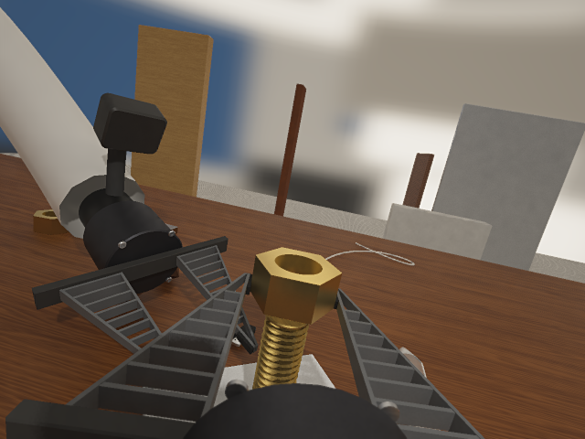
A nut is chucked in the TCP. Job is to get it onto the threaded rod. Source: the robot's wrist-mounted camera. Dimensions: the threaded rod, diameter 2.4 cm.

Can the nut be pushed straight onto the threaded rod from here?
Yes. It's lined up and straight, so guide it straight on.

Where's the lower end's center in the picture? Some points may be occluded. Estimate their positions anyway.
[291, 299]

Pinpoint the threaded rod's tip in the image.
[288, 314]

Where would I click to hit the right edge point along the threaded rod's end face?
[308, 318]

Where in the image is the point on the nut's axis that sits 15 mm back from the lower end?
[296, 273]

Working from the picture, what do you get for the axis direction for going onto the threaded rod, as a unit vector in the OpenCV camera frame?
[-0.18, 0.95, 0.24]

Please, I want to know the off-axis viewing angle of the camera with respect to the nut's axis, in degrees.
61°

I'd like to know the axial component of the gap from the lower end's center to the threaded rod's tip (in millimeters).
8 mm

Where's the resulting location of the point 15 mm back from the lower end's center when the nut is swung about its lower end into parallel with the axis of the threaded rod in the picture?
[296, 273]

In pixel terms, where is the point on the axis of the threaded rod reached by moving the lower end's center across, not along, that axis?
[291, 299]

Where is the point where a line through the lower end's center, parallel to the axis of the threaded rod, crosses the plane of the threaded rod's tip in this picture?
[288, 314]
